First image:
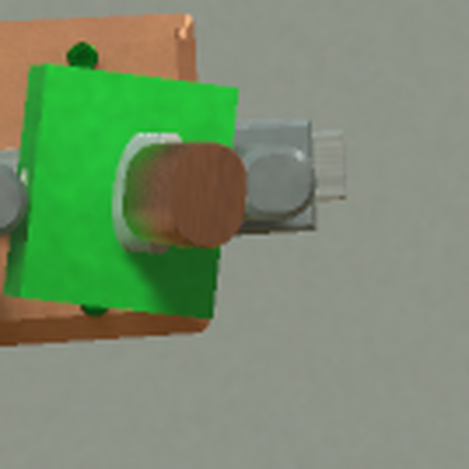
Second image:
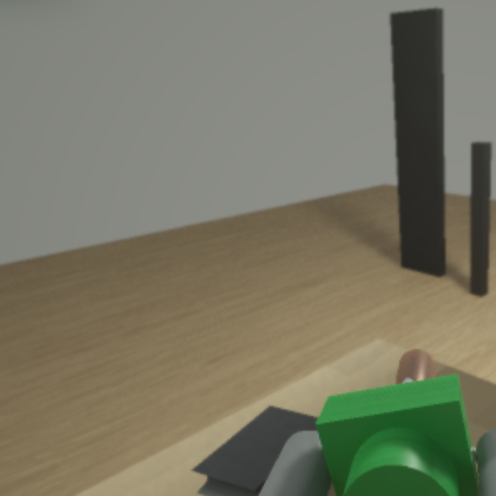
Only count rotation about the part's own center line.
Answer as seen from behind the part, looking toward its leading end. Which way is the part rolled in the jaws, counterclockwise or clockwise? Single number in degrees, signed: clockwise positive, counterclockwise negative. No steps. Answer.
-10
